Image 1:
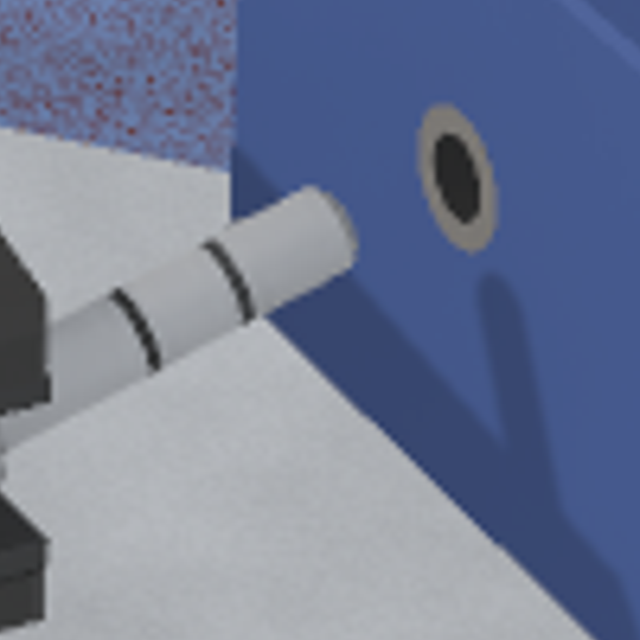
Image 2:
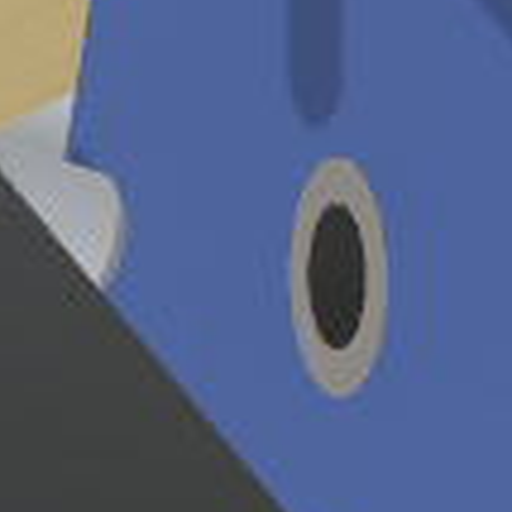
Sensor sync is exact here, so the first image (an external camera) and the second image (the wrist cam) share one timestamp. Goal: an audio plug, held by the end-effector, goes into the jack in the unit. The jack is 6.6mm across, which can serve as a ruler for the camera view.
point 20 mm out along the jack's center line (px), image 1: (208, 244)
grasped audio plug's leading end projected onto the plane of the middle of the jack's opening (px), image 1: (467, 187)

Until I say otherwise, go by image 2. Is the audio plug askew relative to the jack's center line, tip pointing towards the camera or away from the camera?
away

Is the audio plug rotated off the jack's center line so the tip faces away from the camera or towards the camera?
away

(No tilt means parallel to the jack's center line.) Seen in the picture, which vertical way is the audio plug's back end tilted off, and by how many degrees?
Up, 14°

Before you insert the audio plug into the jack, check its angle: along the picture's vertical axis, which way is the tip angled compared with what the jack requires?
Down
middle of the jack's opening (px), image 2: (336, 275)
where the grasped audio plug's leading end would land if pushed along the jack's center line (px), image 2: (326, 261)

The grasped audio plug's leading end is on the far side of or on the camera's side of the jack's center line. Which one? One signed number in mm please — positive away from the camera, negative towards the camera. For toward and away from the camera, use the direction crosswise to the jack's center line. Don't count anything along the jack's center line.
1.1

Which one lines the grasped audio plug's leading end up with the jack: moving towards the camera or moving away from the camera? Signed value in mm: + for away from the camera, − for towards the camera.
-1.1
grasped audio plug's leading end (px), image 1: (340, 221)
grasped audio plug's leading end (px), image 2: (102, 247)

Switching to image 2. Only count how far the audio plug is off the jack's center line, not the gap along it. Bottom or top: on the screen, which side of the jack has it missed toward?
top

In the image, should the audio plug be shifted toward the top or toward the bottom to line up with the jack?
Toward the bottom
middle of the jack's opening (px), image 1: (457, 178)
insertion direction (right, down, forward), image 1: [0.87, -0.23, 0.44]
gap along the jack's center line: 10.3 mm

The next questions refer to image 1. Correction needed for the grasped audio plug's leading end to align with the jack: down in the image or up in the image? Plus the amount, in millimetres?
up, 0.8 mm

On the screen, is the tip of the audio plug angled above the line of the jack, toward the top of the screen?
Yes

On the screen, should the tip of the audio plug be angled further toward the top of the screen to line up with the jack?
No

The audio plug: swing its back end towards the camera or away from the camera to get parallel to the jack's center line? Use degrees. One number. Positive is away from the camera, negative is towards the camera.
-10
